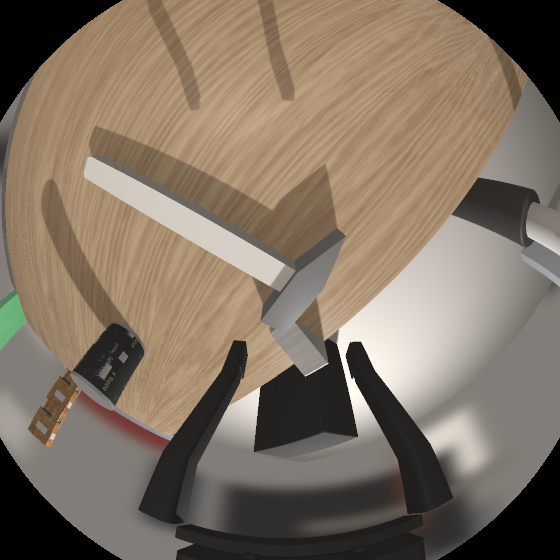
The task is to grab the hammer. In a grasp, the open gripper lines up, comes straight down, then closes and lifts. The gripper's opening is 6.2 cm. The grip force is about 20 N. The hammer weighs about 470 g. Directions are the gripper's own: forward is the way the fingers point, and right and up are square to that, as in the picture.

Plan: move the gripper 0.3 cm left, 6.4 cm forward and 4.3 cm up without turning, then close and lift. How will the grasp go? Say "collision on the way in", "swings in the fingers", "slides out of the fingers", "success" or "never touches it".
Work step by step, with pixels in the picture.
Open fingertips: [253, 245] and [332, 247]
Their height above the table: 1.5 cm
Way in: a finger hits the hammer at [337, 244].
Answer: collision on the way in
